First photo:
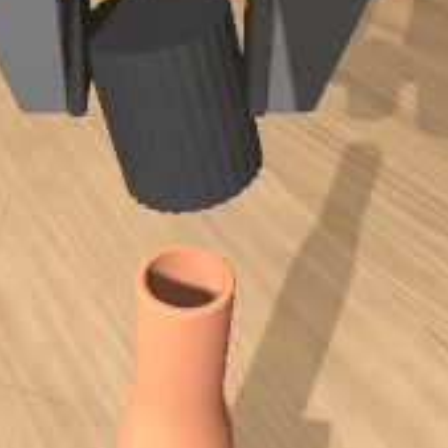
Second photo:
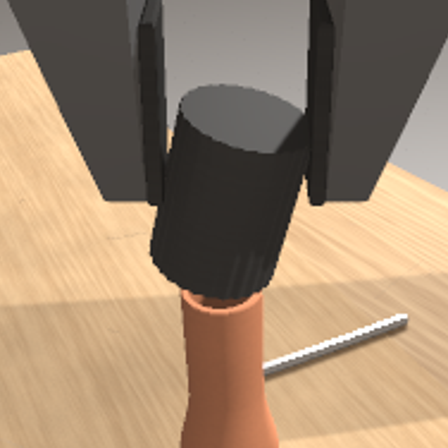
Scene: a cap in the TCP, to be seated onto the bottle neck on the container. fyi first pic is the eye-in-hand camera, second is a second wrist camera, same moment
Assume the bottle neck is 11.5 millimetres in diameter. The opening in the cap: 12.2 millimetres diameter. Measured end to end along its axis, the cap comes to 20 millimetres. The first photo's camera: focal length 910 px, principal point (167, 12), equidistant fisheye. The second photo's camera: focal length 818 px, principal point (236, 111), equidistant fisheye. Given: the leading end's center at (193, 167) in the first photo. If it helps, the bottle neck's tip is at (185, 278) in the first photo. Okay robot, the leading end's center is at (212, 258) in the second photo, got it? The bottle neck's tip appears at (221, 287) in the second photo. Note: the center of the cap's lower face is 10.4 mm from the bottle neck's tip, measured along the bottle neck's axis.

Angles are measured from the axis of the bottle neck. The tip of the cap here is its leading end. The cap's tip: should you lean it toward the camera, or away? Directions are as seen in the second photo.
toward
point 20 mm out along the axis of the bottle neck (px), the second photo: (215, 161)
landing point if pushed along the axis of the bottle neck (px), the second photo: (215, 322)
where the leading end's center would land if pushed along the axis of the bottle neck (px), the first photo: (189, 234)
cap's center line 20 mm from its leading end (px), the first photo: (153, 15)
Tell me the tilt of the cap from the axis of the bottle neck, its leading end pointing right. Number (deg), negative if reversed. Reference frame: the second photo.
-14
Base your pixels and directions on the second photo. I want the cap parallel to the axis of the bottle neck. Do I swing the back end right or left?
left
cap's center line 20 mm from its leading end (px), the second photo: (248, 118)
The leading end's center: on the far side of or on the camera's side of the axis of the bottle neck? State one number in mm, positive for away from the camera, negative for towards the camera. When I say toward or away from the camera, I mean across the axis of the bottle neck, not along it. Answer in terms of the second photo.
-7.4
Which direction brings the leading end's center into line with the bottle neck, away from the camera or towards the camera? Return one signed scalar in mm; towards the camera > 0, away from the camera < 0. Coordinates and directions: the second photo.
-7.4
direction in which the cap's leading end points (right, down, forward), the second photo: [-0.22, 0.87, 0.44]
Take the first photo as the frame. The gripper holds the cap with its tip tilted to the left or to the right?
The tip is tilted to the right.
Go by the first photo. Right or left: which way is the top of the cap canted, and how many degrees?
Left, 14 degrees
